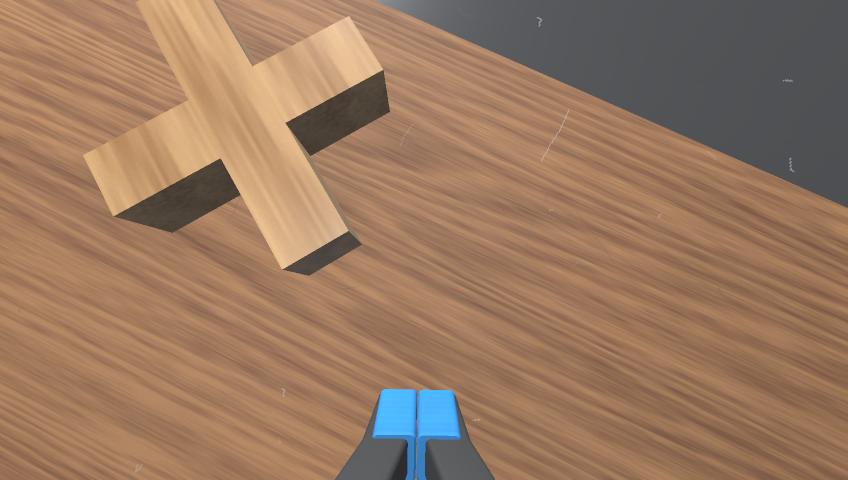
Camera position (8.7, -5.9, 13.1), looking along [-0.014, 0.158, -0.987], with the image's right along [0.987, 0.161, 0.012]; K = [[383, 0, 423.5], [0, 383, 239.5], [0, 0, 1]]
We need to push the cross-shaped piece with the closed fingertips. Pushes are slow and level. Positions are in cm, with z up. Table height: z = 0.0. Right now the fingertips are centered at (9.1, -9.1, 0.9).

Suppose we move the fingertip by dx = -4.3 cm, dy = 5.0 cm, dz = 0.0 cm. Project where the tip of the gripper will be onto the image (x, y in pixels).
(311, 227)

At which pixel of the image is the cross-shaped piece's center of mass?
(255, 130)

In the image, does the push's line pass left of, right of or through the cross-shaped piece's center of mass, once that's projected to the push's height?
Through it

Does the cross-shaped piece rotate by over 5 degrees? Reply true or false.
false

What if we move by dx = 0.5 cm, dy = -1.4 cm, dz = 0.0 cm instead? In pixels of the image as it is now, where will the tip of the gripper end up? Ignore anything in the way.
(425, 462)

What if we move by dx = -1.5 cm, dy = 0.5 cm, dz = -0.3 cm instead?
(373, 381)
